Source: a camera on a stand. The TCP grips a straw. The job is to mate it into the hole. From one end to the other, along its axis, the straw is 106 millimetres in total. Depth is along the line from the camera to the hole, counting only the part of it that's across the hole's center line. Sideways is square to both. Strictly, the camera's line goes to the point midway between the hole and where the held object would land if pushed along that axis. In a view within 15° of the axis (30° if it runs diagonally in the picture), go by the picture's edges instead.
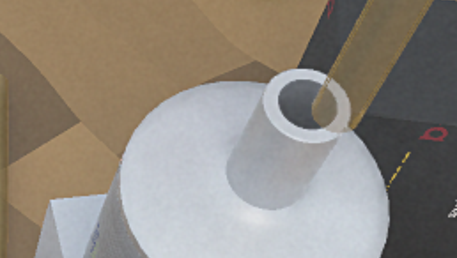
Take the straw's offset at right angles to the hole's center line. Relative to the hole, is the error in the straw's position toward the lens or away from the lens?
Toward the lens

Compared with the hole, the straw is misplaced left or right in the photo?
Right

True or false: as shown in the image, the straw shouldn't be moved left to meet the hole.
False

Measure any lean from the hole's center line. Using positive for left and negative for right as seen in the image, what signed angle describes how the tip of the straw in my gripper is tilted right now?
-2°

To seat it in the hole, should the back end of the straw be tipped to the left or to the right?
right
